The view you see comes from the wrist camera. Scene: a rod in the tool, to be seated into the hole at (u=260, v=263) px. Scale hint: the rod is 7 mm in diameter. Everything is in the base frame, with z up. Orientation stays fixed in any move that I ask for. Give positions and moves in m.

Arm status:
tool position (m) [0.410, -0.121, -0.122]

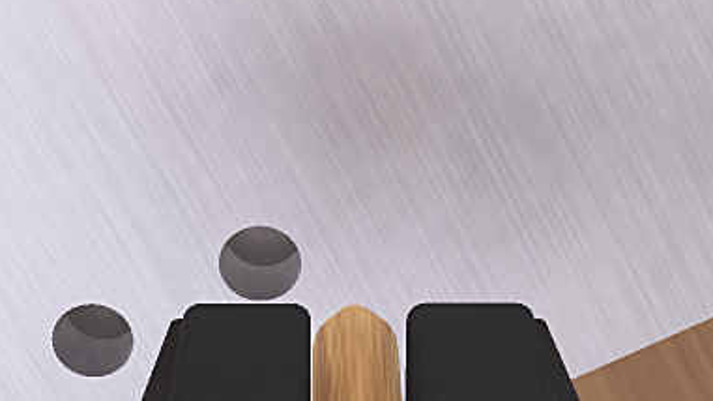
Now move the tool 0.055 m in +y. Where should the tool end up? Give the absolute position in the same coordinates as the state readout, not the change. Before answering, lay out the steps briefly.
Now at [0.410, -0.121, -0.122]
Move by [0.000, 0.055, 0.000]
x: 0.410 + 0.000 = 0.410
y: -0.121 + 0.055 = -0.066
z: -0.122 + 0.000 = -0.122
So: [0.410, -0.066, -0.122]
